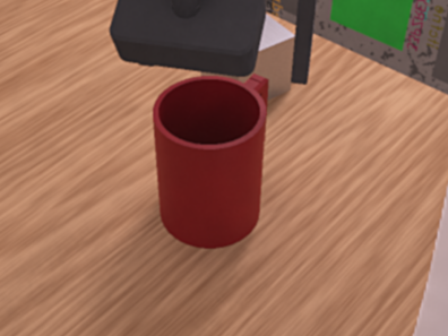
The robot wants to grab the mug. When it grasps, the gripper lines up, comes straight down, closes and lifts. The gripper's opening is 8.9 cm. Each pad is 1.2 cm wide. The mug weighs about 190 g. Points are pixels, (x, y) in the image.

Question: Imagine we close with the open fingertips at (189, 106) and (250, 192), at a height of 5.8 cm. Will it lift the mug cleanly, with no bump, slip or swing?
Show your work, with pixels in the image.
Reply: Way in: clear.
The fingers overlap it by 3.2 cm from their tips.
Width at the pads: 6.9 cm
Once gripped, the pads press on it about 10° from head-on.
Weight: about 190 g
Center of mass: (215, 163), 0.4 cm horizontally from the middle of where it's gripped
The pads can hold that.
Answer: Yes
